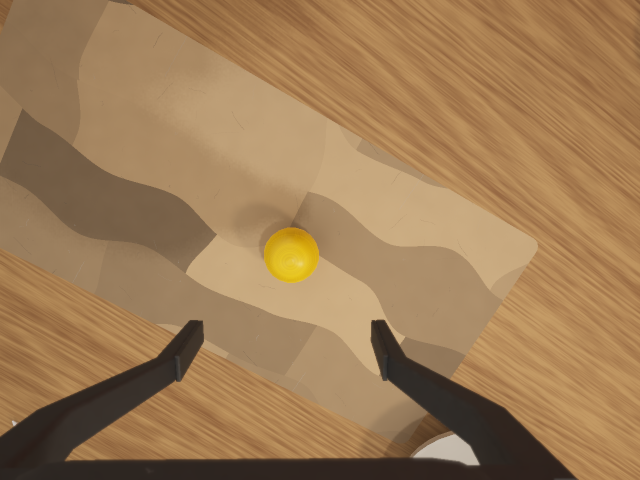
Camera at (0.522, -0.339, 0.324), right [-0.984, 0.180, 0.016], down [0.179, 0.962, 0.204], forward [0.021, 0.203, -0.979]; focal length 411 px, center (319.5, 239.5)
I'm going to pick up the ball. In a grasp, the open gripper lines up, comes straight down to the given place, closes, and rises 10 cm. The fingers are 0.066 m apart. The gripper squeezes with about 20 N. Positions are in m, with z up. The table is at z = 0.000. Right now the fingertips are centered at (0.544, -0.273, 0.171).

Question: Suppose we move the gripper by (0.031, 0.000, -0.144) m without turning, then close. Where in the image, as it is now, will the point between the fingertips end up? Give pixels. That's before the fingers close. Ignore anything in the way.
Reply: (259, 256)

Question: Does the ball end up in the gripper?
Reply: No.
